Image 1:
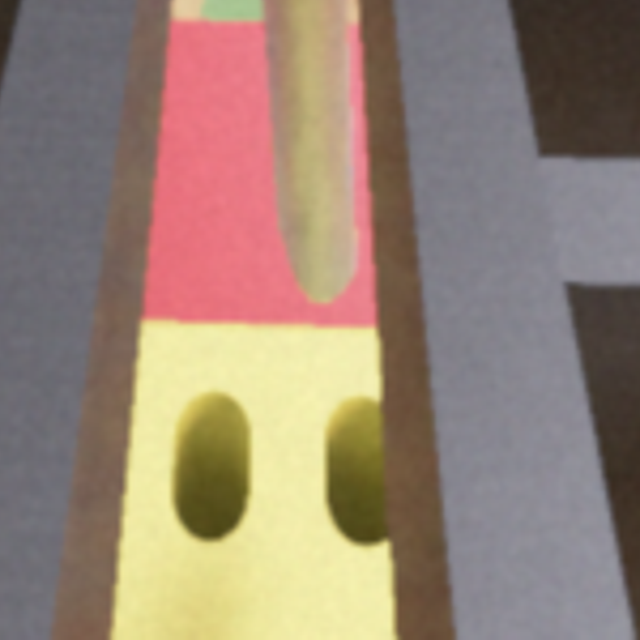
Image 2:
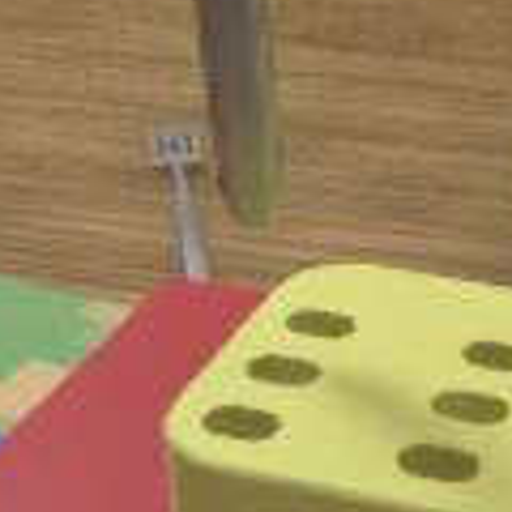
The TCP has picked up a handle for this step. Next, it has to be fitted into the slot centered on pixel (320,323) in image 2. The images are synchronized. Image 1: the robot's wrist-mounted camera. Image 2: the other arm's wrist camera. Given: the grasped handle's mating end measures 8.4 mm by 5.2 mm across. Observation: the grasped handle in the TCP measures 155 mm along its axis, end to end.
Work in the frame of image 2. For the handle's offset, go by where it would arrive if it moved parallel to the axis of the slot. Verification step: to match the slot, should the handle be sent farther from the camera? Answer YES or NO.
YES
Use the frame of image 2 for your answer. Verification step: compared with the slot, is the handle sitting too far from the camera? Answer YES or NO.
NO
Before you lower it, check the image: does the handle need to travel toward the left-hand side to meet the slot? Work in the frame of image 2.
No
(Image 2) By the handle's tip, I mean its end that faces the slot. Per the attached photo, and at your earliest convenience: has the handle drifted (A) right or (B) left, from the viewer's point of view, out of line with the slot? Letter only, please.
B
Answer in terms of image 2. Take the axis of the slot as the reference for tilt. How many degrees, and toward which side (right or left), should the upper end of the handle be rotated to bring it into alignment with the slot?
4° to the right
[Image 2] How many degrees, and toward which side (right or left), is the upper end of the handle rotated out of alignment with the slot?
4° to the left
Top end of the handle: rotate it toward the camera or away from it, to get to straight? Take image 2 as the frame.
Away
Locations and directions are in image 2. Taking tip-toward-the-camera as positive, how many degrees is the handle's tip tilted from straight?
-2 degrees
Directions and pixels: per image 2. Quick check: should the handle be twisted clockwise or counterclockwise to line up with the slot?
clockwise
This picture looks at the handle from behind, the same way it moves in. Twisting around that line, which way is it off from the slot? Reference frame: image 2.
Counterclockwise.
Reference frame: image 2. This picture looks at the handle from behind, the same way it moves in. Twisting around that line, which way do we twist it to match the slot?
Clockwise.
